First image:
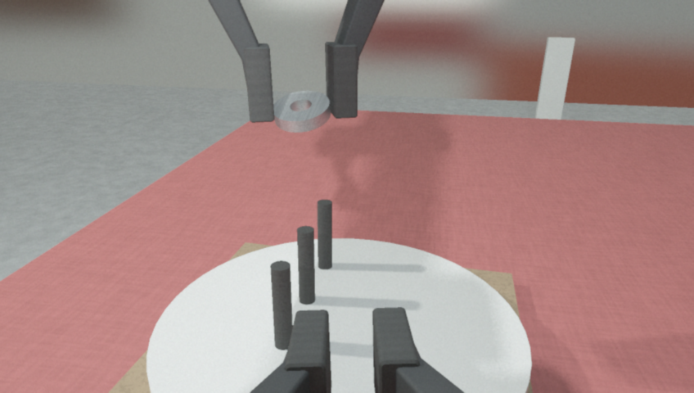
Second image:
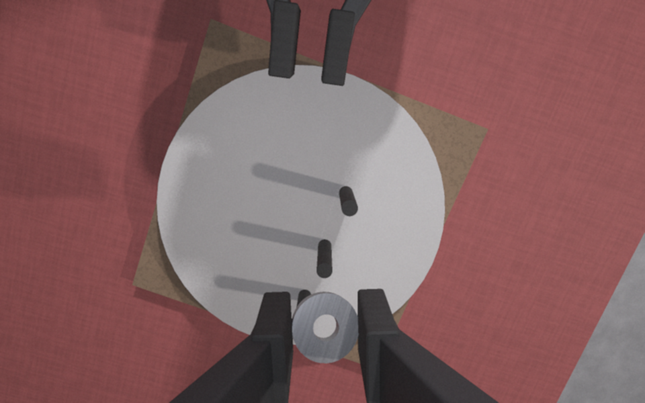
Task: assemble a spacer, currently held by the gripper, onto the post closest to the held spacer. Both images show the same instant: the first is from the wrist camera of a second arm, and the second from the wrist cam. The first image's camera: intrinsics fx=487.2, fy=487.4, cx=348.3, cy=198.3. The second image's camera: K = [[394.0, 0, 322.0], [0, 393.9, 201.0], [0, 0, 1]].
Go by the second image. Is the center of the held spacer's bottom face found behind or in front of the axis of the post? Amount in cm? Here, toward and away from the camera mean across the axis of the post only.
0.06 cm in front
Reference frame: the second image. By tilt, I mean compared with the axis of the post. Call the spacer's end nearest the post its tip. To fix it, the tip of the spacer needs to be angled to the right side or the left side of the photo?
It needs to be angled to the right side.
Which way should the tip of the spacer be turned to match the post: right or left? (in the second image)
Right
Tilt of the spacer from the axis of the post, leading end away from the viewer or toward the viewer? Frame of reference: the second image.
away
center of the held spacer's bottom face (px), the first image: (303, 116)
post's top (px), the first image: (305, 229)
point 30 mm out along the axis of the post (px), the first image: (303, 155)
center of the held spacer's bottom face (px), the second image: (323, 324)
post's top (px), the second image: (324, 270)
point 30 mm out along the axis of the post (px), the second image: (324, 304)
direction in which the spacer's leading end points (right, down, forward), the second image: [-0.15, 0.11, 0.98]
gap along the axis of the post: 4.43 cm
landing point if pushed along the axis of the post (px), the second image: (324, 269)
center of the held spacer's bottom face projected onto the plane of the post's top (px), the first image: (305, 230)
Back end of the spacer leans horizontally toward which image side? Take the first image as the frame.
Left
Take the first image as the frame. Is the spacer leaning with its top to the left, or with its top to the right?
Top to the left
